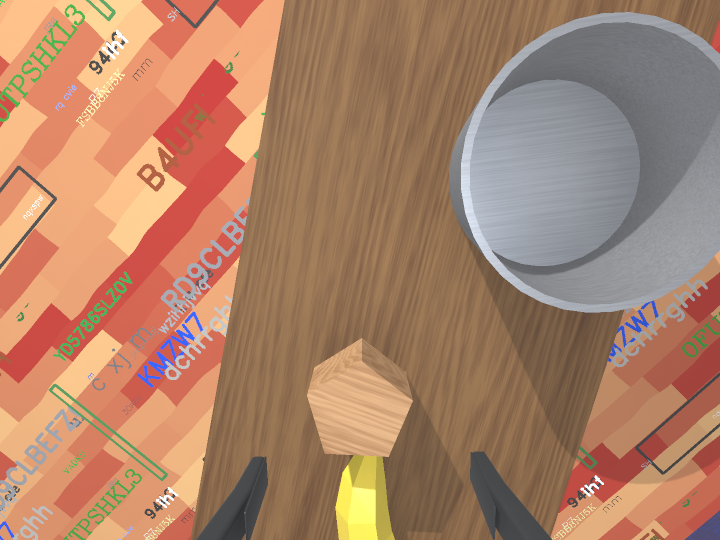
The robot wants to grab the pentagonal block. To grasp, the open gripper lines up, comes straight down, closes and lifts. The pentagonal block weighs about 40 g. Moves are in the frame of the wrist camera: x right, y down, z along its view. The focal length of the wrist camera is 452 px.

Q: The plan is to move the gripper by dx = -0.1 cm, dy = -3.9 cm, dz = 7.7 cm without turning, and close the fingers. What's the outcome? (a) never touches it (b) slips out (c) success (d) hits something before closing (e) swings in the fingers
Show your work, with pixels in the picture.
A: Open fingertips: [294, 332] and [432, 329]
Their height above the table: 1.3 cm
Way in: clear.
Between the pads: nothing. They close 0.2 cm to the side of it.
Answer: a
